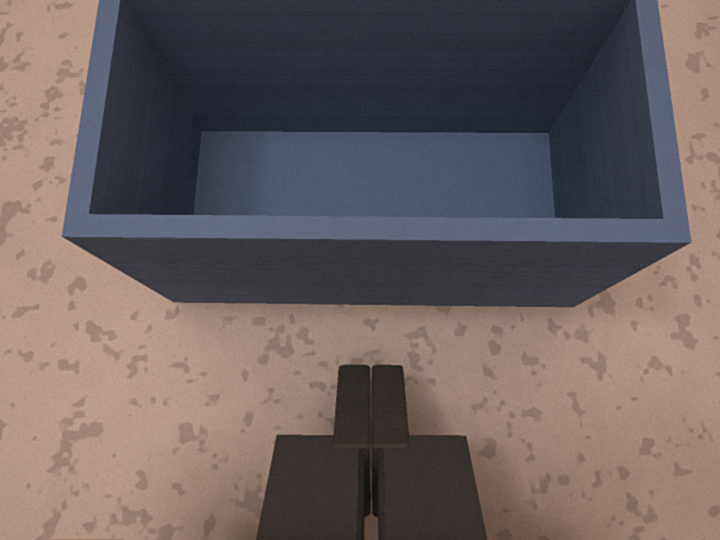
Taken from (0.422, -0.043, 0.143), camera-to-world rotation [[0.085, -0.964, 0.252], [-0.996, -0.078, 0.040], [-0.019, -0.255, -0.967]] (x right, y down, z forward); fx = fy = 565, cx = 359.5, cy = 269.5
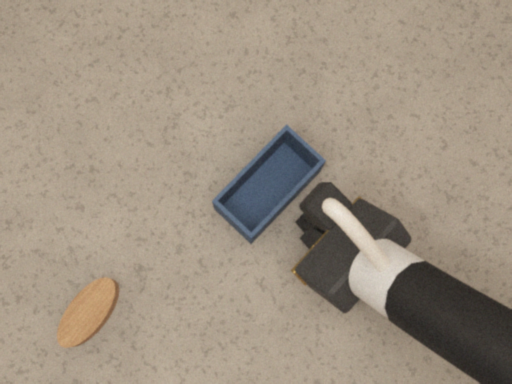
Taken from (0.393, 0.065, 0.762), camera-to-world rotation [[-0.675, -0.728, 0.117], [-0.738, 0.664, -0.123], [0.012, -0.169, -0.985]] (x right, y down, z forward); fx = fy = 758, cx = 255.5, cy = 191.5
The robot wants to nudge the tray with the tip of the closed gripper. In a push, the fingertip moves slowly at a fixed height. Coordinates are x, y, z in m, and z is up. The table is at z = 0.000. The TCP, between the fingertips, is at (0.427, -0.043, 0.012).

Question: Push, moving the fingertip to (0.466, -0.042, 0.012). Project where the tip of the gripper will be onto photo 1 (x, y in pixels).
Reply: (378, 236)

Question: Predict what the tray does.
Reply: It slides along with almost no turn.
